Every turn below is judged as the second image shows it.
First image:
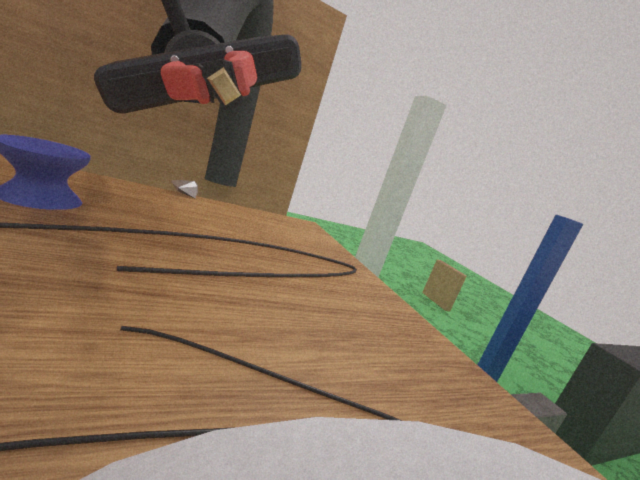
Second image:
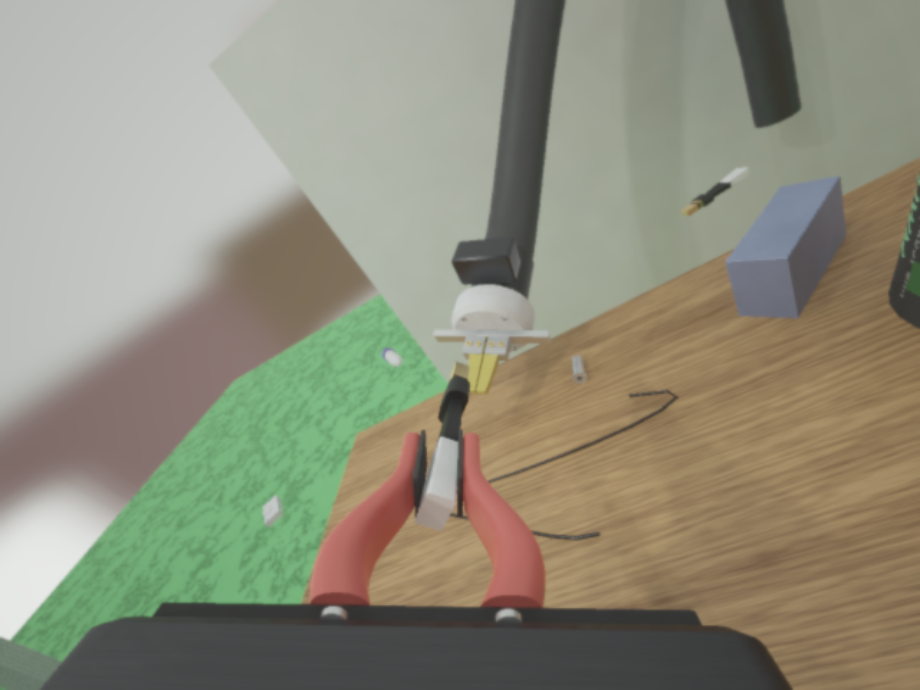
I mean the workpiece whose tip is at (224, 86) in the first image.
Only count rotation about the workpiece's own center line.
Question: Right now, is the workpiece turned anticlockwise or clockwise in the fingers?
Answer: Clockwise
